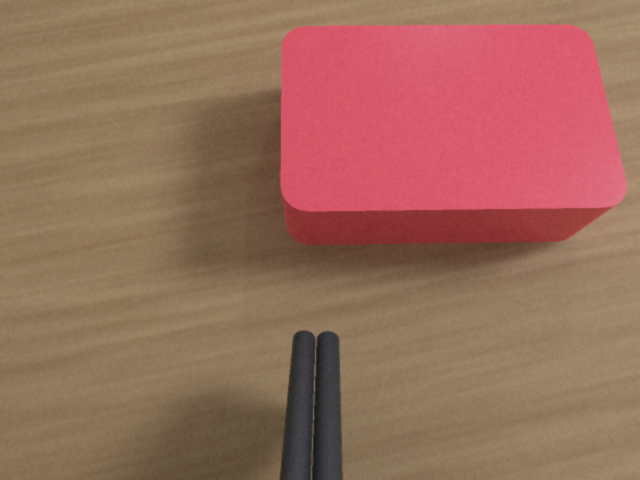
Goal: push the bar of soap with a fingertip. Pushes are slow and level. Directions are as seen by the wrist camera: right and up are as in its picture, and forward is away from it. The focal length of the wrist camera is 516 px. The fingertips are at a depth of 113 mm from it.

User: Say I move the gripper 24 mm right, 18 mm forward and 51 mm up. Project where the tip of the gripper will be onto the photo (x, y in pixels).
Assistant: [411, 151]

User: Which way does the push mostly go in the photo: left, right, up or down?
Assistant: up

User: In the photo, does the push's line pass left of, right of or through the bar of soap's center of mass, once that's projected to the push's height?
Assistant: Left of it

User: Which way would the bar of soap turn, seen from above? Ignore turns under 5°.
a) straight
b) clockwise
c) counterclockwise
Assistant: b

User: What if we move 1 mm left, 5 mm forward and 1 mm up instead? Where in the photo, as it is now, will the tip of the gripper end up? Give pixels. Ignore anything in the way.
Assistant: [309, 357]

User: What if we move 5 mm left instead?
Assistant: [293, 367]
